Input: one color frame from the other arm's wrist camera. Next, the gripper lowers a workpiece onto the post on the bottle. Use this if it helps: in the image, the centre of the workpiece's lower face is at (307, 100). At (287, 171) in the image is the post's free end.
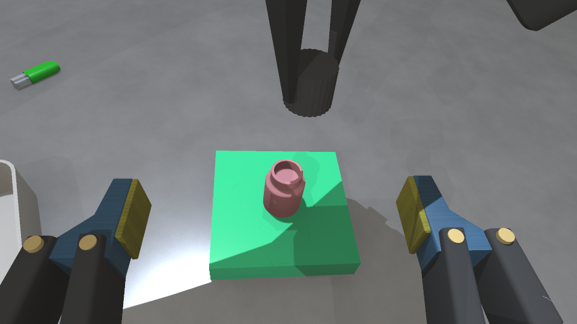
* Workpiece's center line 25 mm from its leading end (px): (312, 66)
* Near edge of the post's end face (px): (284, 183)
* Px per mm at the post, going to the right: 1.3
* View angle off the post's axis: 39°
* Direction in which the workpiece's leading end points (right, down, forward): [-0.07, 0.64, 0.77]
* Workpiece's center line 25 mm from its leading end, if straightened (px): (314, 66)
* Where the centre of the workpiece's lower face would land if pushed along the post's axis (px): (292, 172)

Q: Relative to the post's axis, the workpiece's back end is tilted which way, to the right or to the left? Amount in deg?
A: Left, 3°

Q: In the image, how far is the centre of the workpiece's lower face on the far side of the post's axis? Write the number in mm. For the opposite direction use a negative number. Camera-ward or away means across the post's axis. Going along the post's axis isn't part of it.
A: -0.7
